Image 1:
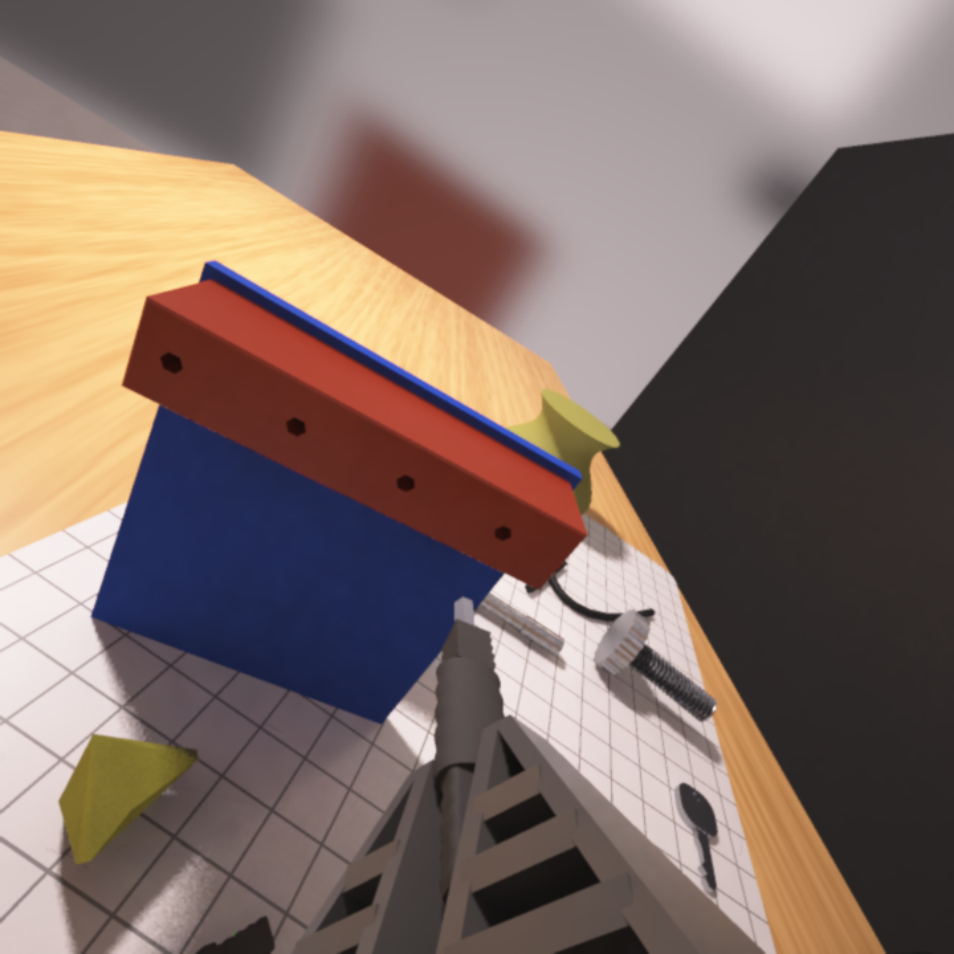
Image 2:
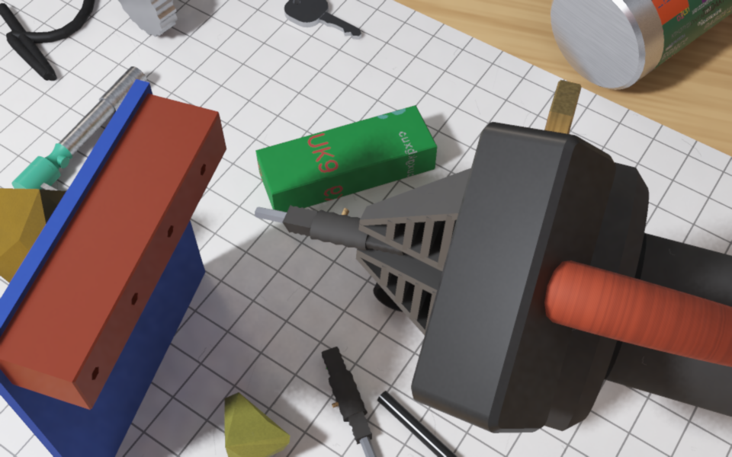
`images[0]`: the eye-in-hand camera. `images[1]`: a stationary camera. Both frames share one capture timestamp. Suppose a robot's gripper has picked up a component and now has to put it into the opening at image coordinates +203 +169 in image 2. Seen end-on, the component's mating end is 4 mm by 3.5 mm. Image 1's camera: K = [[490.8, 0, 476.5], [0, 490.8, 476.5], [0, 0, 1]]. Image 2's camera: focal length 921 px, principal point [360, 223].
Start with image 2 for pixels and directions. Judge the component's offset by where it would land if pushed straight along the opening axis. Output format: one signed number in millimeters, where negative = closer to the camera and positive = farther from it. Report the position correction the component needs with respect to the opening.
-2.4
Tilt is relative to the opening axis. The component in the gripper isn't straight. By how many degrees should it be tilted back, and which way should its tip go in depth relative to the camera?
14.2°, tip toward the camera
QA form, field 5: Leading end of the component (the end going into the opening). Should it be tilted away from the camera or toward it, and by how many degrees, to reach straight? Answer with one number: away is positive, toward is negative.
-14.2°
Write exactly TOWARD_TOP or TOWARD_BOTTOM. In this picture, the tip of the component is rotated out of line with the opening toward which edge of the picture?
TOWARD_BOTTOM
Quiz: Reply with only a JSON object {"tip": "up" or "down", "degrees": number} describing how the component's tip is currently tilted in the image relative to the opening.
{"tip": "down", "degrees": 3.3}
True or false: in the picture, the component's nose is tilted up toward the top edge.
False
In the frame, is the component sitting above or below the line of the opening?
Below
